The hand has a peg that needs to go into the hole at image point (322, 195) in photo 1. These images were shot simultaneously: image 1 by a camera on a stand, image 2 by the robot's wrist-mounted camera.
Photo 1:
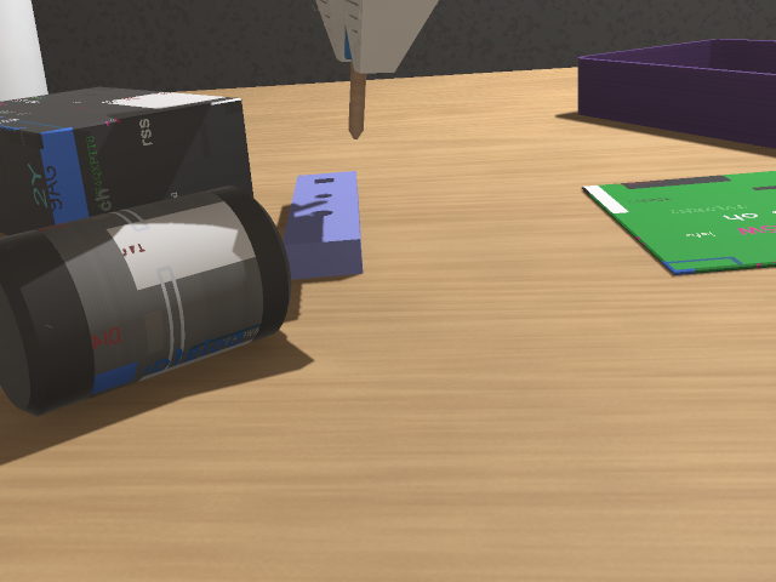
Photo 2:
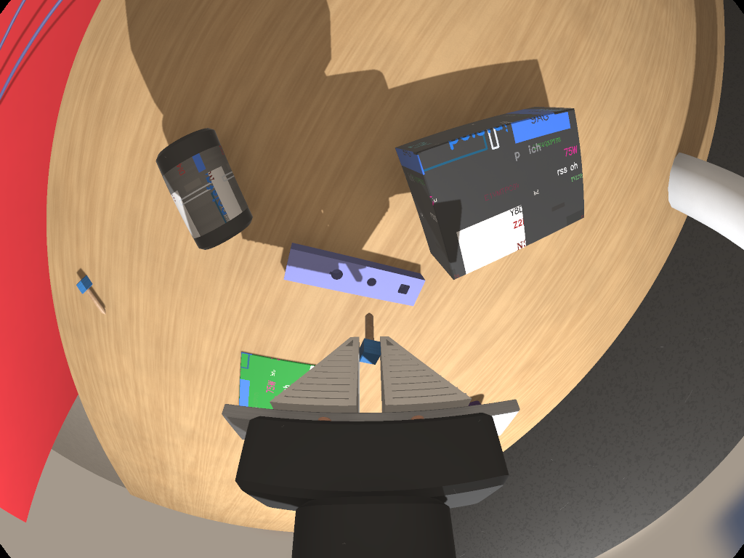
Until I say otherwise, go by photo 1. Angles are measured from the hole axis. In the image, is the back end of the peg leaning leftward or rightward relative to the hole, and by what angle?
Rightward, 7°
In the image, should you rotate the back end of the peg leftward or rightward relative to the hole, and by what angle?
Leftward, 7°
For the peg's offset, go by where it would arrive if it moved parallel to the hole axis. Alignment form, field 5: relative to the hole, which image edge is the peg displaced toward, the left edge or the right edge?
Right edge
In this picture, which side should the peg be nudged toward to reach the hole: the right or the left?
It should be nudged toward the left.
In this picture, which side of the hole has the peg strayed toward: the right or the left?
It has strayed toward the right.
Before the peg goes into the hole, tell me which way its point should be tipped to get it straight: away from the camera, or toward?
Toward
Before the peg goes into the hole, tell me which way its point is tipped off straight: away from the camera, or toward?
Away
